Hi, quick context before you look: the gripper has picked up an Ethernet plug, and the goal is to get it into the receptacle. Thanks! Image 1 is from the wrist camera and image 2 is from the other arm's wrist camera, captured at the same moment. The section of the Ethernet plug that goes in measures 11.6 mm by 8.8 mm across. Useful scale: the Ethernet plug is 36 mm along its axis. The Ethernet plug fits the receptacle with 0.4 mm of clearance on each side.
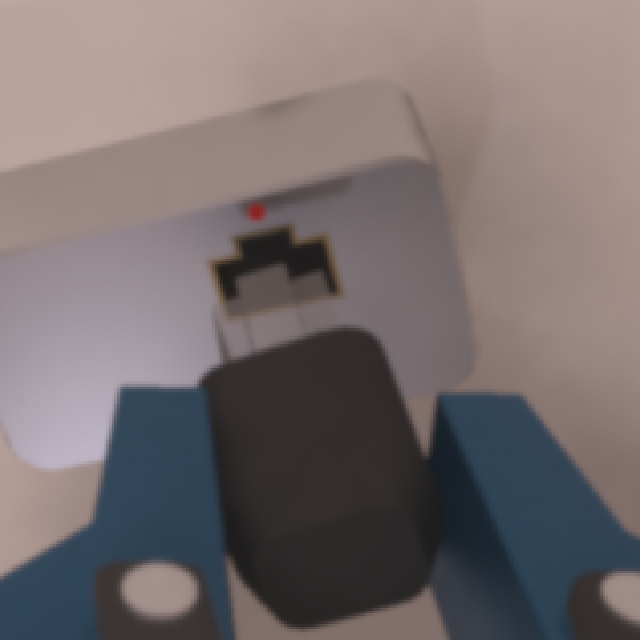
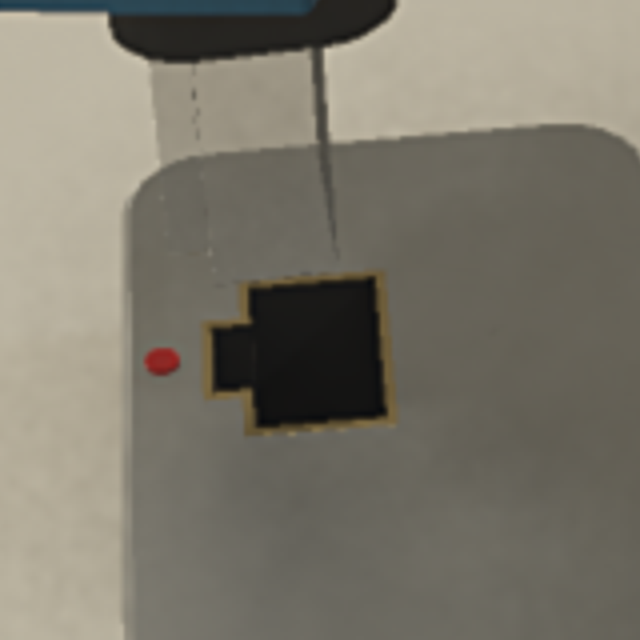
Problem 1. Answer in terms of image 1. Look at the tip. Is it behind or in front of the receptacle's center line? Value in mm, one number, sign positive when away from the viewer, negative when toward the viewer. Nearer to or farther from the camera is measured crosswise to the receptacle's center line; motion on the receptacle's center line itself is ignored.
-2.0

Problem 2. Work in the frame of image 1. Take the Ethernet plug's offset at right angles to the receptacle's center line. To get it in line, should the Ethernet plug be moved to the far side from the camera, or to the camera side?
To the far side from the camera, 2.0 mm.

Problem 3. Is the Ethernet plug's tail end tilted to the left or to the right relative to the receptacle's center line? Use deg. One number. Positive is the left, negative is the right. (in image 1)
-4

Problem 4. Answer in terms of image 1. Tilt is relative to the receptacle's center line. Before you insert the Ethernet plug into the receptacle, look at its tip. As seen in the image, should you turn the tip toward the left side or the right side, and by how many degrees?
The right side, 4 degrees

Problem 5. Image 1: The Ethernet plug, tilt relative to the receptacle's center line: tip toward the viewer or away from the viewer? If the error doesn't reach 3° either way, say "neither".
neither

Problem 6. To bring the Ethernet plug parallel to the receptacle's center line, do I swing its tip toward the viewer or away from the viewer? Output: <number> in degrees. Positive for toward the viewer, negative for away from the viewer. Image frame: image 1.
1

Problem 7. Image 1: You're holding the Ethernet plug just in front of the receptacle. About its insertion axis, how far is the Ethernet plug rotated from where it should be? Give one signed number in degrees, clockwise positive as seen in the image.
-3°

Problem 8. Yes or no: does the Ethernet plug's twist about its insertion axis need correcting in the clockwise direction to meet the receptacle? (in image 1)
Yes

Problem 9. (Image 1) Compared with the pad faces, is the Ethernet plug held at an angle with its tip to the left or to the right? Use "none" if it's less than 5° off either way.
none

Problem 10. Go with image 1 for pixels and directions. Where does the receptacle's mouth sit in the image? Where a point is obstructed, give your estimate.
x=275, y=278

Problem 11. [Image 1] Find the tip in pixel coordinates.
x=275, y=312

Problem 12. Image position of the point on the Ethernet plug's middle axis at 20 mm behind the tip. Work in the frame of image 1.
x=307, y=439

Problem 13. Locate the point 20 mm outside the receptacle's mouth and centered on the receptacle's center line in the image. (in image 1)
x=289, y=392

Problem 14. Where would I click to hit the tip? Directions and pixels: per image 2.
x=267, y=221

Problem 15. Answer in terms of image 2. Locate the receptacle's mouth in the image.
x=316, y=351

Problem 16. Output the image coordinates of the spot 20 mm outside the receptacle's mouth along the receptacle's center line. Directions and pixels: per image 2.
x=292, y=54

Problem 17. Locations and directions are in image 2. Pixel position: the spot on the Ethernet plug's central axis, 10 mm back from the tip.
x=253, y=59

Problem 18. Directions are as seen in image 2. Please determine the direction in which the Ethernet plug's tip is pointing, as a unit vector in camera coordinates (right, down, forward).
[0.10, 0.72, 0.68]

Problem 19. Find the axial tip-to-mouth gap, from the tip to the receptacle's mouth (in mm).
9.5

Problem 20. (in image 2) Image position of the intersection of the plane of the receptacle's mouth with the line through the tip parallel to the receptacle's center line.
x=279, y=356

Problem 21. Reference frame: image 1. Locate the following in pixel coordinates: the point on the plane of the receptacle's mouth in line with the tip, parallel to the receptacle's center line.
x=269, y=263
